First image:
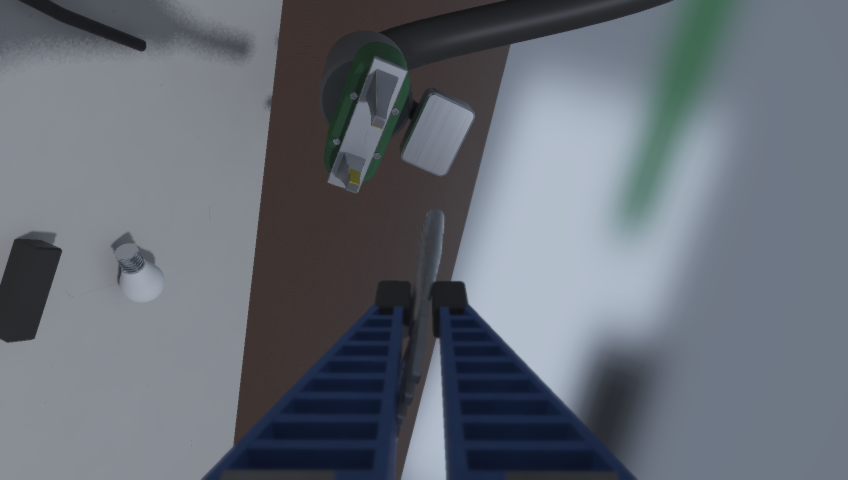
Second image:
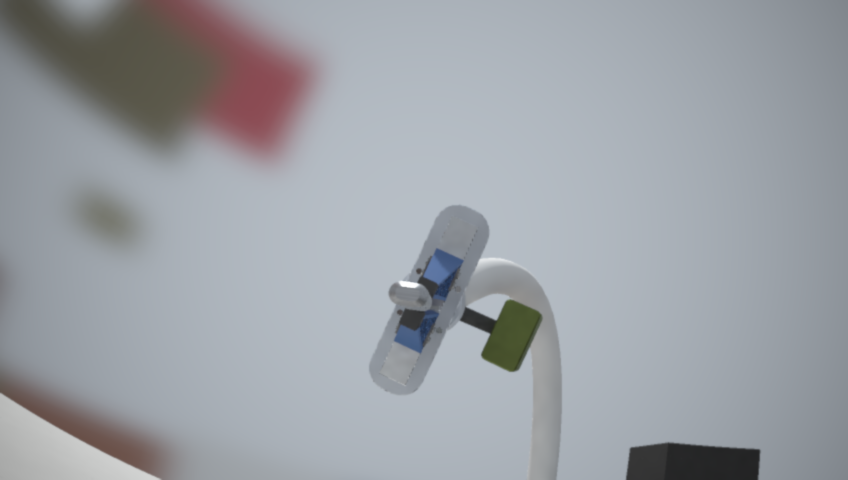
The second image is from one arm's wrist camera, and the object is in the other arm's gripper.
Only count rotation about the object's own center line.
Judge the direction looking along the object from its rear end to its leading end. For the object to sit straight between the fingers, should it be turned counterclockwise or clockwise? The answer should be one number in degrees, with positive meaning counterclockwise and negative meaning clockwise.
+17
